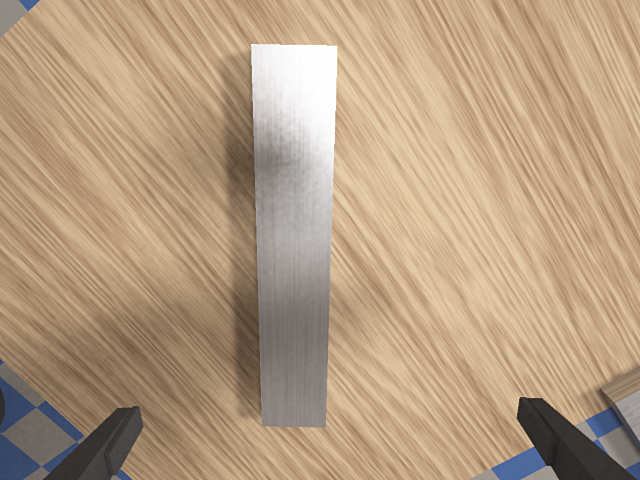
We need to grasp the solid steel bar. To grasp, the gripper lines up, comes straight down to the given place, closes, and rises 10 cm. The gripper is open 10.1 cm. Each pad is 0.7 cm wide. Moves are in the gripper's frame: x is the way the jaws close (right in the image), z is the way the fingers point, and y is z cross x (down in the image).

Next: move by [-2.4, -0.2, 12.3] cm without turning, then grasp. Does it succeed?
Yes
